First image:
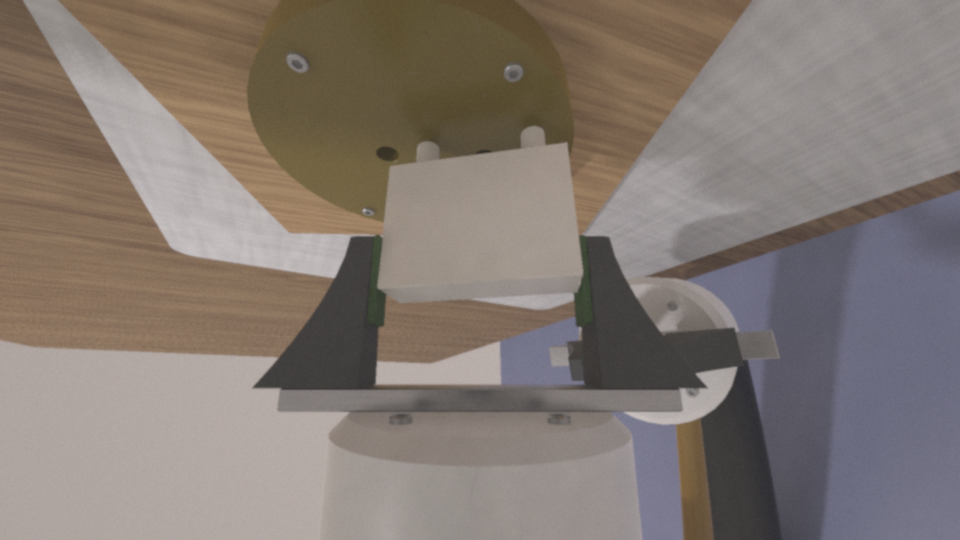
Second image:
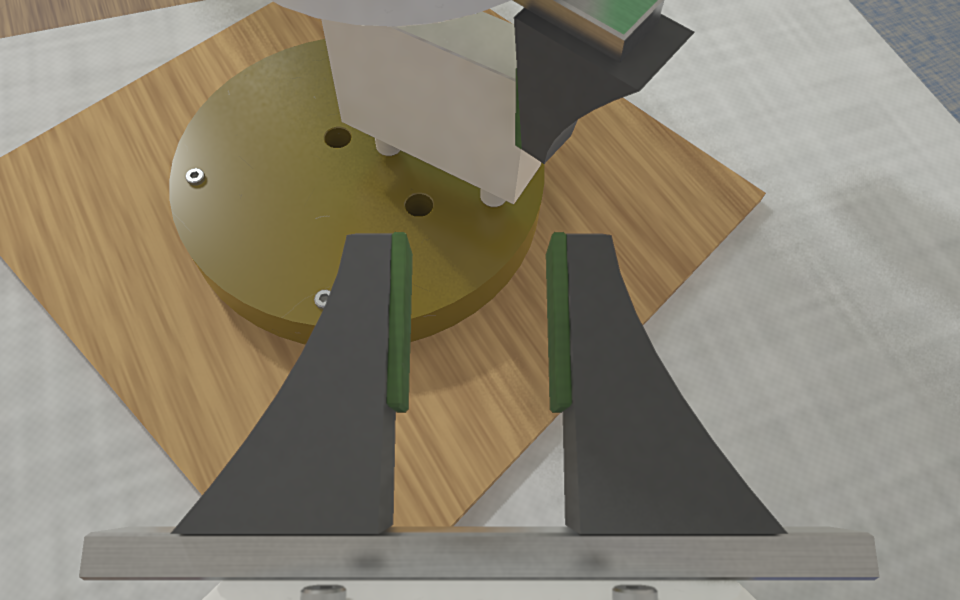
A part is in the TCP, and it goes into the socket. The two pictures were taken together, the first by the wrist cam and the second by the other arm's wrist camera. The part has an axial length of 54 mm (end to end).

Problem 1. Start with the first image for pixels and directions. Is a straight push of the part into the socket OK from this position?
No. Roll the part 13.9° clockwise, as seen from its back end. Move the part 15.1 mm to the left and 12.1 mm further from the camera. Then slide it straight in.
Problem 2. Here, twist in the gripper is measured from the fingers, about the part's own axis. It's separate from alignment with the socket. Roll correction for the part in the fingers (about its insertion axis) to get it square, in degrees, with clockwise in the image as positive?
10.7°
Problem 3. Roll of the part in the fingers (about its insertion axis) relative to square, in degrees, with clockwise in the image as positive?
-10.7°
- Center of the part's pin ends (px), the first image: (479, 140)
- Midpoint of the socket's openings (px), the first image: (436, 156)
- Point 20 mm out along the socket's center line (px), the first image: (434, 201)
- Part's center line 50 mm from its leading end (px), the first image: (480, 276)
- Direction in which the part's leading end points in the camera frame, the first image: [-0.01, -0.93, 0.36]
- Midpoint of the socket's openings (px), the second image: (377, 170)
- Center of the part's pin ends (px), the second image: (440, 171)
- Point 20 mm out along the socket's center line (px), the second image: (370, 123)
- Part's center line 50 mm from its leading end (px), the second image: (437, 34)
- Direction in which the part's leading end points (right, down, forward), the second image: [-0.04, 0.48, 0.88]
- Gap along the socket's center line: 2.6 mm
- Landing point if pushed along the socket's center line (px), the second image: (440, 176)
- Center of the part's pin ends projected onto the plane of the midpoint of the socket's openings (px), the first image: (479, 135)
